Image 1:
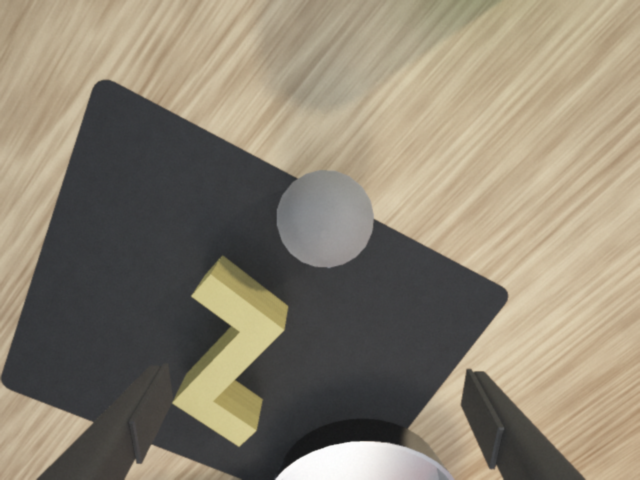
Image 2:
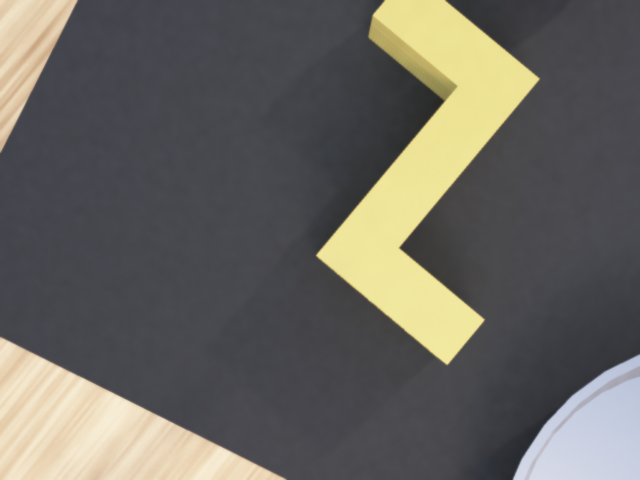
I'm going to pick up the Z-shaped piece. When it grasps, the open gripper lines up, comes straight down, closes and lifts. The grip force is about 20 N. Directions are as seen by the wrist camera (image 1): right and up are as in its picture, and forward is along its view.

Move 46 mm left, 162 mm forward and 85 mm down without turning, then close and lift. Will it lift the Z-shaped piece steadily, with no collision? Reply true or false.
false

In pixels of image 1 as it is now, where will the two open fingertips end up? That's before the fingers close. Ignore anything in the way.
(190, 417) and (324, 419)

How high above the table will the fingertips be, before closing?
18 mm
